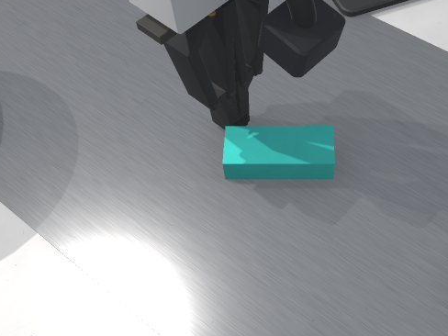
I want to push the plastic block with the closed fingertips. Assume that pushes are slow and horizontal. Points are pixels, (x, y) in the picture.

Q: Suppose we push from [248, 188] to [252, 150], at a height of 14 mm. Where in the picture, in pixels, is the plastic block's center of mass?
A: [279, 152]

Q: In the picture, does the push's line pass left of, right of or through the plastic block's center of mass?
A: Left of it

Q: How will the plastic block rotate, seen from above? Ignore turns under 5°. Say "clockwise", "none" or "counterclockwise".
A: clockwise
